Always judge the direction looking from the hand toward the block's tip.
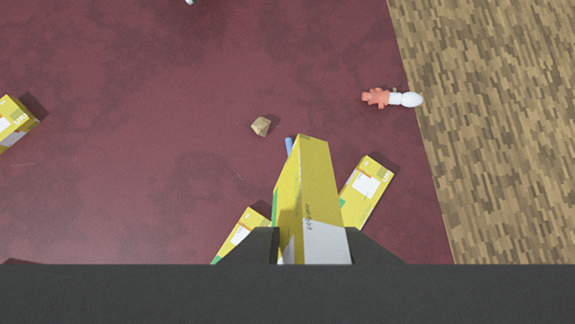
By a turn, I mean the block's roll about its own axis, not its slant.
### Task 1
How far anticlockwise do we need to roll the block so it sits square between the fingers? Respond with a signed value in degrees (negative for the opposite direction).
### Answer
20
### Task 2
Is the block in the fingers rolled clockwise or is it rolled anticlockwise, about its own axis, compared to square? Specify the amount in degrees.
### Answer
Clockwise, 20 deg
